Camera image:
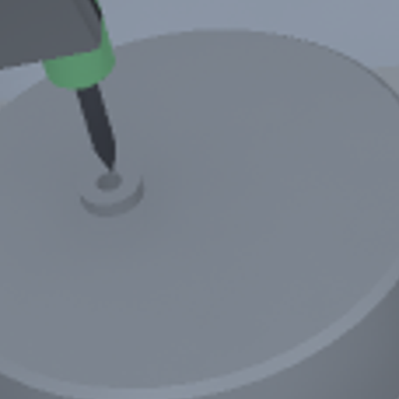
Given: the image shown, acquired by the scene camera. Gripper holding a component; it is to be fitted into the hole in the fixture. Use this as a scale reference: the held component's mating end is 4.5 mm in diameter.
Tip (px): [112, 171]
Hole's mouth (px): [109, 181]
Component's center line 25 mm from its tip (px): [83, 76]
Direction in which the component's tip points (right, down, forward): [0.08, 0.73, 0.68]
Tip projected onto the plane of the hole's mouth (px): [115, 180]
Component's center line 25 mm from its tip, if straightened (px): [84, 80]
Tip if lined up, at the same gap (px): [106, 172]
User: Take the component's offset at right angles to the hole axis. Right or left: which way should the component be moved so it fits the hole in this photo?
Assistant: left
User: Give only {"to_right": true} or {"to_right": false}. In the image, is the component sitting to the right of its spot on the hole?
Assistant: {"to_right": true}
